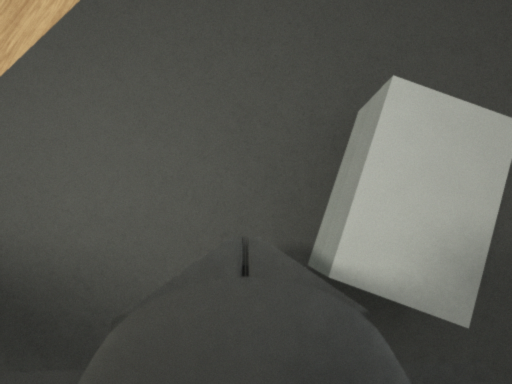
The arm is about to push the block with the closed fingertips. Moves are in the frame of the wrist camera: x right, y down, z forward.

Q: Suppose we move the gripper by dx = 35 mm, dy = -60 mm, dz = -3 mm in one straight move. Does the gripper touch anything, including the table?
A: No

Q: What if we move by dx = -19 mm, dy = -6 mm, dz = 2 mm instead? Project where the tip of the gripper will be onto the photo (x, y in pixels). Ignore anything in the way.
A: (201, 226)
